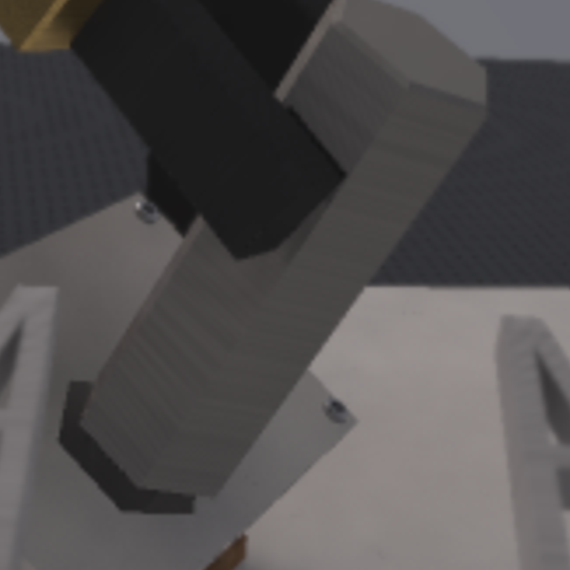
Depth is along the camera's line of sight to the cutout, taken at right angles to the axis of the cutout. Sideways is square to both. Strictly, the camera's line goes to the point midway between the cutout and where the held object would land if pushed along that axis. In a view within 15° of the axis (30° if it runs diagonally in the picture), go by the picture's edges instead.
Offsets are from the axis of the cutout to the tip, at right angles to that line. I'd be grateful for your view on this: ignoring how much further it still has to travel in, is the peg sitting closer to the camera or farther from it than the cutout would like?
farther

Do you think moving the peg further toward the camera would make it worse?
No

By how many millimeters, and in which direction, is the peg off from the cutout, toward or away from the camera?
3.5 mm away from the camera

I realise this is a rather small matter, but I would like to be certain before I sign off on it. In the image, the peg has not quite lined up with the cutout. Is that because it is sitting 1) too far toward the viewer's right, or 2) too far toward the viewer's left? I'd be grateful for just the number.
1

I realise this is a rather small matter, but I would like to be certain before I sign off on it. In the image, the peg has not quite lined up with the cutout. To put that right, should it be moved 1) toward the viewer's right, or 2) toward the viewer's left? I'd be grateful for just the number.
2

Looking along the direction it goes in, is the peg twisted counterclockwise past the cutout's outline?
No.

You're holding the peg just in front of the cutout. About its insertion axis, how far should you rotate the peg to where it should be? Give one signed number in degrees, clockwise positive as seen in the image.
-9°

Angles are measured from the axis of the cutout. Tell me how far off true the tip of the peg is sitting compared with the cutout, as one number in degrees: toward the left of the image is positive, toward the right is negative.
-8°

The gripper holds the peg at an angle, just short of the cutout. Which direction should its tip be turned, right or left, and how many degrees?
Left, 8 degrees

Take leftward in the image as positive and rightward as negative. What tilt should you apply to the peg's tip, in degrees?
8°
